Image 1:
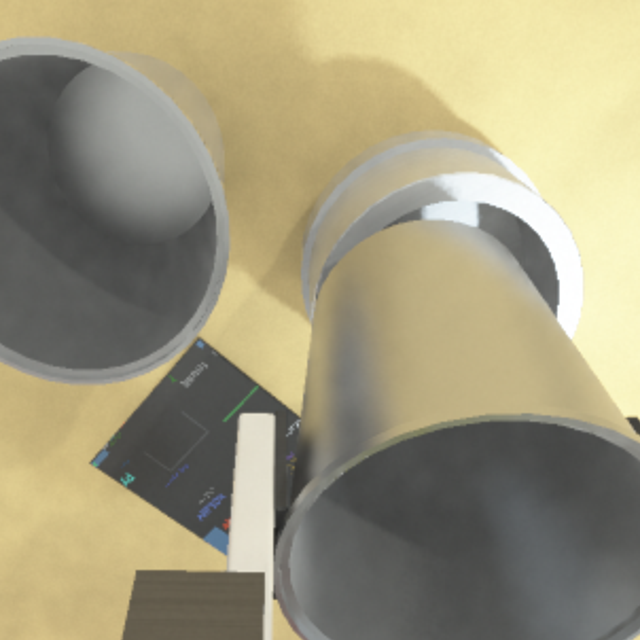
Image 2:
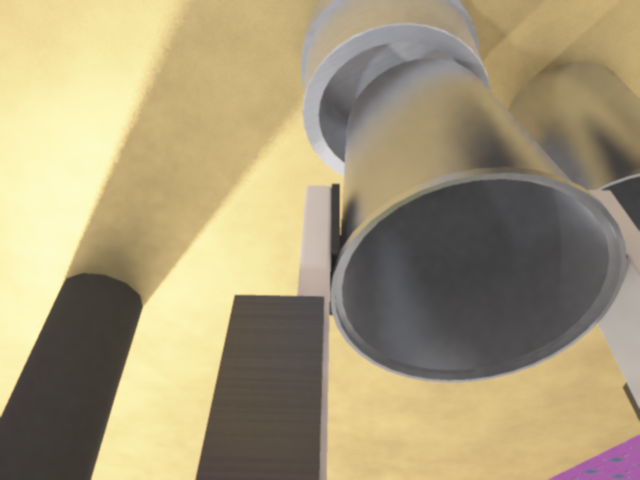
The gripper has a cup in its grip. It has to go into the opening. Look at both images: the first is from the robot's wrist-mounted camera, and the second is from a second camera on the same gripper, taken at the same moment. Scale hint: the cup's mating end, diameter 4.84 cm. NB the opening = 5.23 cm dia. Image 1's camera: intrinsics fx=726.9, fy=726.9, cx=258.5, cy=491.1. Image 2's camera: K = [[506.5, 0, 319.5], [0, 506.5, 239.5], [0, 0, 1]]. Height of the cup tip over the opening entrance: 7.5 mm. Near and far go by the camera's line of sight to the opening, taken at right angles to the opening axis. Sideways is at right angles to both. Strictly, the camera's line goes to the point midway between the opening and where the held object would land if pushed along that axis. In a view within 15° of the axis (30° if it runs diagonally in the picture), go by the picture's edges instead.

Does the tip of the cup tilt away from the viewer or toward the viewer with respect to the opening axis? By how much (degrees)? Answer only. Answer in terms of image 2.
Away, 7 degrees

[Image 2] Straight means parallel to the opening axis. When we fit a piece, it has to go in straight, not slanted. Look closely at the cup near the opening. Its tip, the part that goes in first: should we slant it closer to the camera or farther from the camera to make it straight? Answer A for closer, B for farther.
A

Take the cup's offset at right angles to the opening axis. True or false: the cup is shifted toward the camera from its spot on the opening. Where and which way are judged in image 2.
False

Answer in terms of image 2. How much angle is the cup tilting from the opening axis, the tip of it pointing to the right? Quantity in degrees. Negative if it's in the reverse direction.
-3
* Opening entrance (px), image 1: (445,316)
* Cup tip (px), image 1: (418,324)
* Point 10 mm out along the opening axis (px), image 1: (453,332)
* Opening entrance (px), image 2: (395,116)
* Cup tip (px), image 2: (419,131)
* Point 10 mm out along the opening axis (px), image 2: (397,133)
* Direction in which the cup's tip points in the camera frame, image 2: [0.00, -0.63, 0.78]
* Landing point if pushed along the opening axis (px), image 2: (417,118)
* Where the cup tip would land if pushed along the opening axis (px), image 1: (414,312)
